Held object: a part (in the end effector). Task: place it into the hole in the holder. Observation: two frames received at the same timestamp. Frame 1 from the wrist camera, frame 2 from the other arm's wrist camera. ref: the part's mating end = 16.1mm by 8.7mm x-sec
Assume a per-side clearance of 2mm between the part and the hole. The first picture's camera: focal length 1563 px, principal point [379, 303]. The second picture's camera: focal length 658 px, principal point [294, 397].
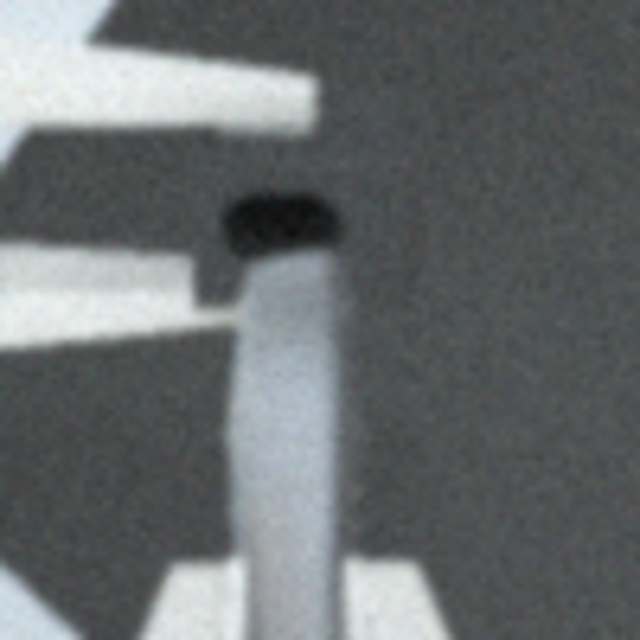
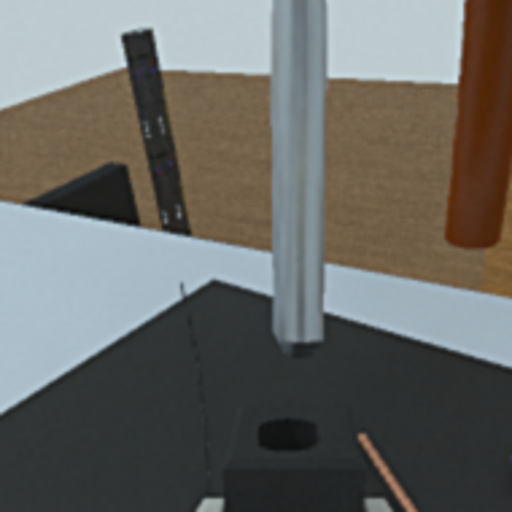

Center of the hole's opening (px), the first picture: [281, 229]
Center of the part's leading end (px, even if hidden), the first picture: [295, 274]
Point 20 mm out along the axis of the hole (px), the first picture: [280, 269]
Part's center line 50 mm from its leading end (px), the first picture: [295, 407]
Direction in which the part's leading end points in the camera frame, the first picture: [-0.05, -0.35, 0.94]
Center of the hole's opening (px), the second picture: [287, 433]
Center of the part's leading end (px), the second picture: [297, 352]
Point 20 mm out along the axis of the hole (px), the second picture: [287, 339]
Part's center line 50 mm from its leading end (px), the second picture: [298, 82]
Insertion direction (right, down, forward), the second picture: [0.00, 0.96, 0.29]
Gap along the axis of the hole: 17 mm
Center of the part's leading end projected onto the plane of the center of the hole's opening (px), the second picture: [297, 430]
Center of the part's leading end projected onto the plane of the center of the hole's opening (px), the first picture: [295, 241]

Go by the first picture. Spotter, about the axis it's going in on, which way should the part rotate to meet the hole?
Clockwise

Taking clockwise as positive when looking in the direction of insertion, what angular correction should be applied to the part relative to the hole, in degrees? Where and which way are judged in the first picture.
10.3°

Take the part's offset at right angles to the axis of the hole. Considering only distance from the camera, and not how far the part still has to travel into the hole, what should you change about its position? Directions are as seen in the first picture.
Move it closer to the camera

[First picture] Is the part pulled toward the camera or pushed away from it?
pushed
